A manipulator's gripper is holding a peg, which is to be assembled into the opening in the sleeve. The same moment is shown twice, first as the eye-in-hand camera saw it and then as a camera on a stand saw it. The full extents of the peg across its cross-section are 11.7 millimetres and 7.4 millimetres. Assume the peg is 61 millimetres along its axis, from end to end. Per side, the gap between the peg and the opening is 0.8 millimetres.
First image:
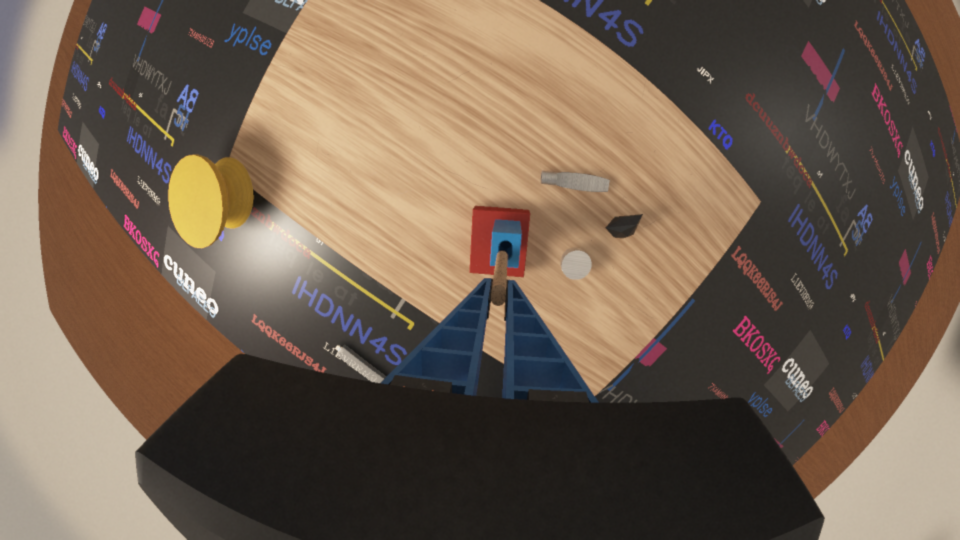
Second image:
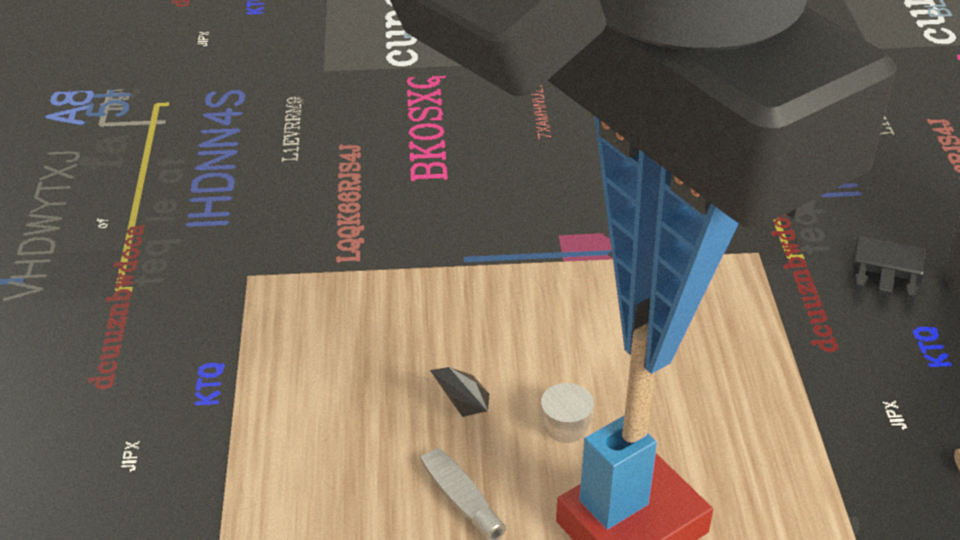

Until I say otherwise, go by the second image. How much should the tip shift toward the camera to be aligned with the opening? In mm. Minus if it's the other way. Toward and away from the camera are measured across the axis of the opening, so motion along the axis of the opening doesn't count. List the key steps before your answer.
The second image: tip at (634, 433), opening at (620, 439)
The first image: tip at (501, 259), opening at (505, 250)
Let g be the gap along the axis, d the offset away from the second image's camera, and s the offset to the right in the second image
s ≈ 5.7 mm
In the second image it looks 3.2 mm out along the axis: 0.65 g + 0.76 d - 0.01 s = 3.2
In the first image it looks -2.2 mm across the axis (right is positive): 0.69 d - 0.72 s = -2.2
Solving: g = 1.8 mm, d = 2.8 mm
Answer: 2.8
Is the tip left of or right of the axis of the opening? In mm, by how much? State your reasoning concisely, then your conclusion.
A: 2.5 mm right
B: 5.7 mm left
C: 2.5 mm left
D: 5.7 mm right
Tip at (634, 433), opening at (620, 439)
Gap along the axis ≈ 1.6 mm
Pushed straight in, it lands at (634, 435)
Its miss has a component of 13.5 px right
Scale that way ≈ 2.36 px/mm
Offset = 13.5 / 2.36 = 5.7 mm
Answer: D
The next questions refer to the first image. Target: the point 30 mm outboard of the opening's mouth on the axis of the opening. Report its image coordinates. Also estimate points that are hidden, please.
(504, 264)
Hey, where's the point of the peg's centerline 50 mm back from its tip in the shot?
(499, 287)
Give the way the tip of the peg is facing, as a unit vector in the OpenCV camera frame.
[0.09, -0.33, 0.94]
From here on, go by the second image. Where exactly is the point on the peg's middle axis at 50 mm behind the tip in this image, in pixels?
(644, 351)
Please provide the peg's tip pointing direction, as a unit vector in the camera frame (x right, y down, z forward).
[0.01, 0.74, 0.67]
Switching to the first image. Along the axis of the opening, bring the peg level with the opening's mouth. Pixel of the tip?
(501, 258)
